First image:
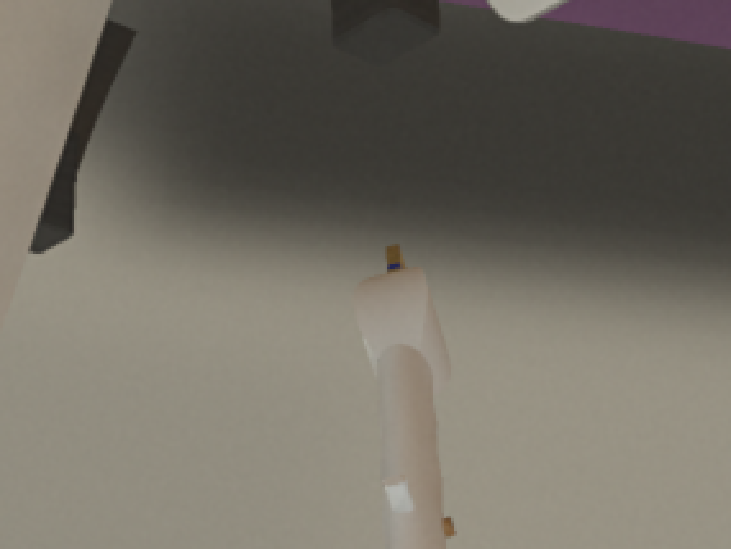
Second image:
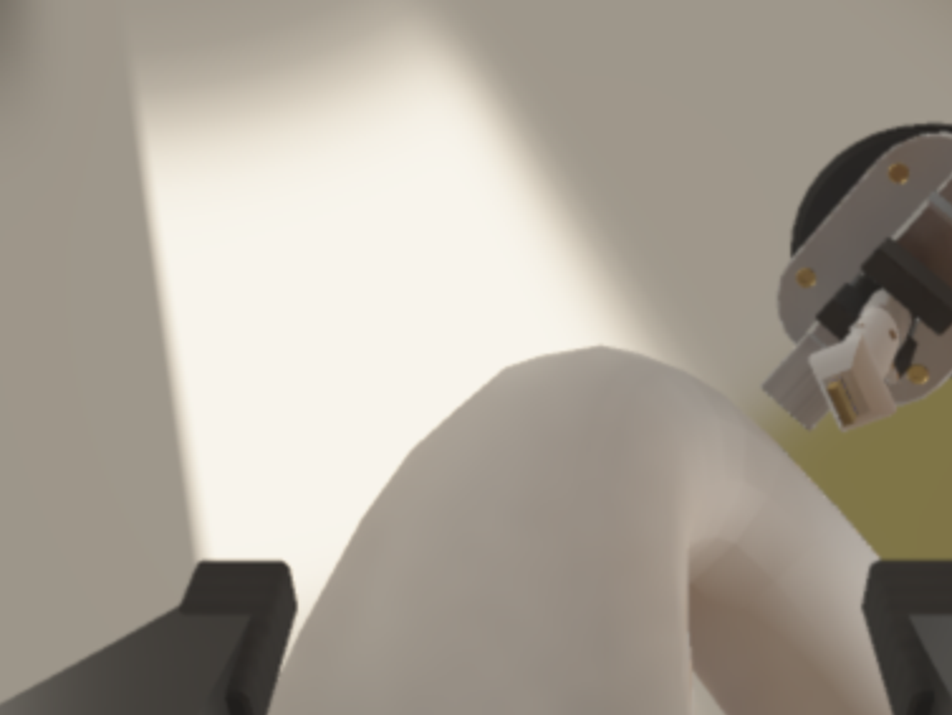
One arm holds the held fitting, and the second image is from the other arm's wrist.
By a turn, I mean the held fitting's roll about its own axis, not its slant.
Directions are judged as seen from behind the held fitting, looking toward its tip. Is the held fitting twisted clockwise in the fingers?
no
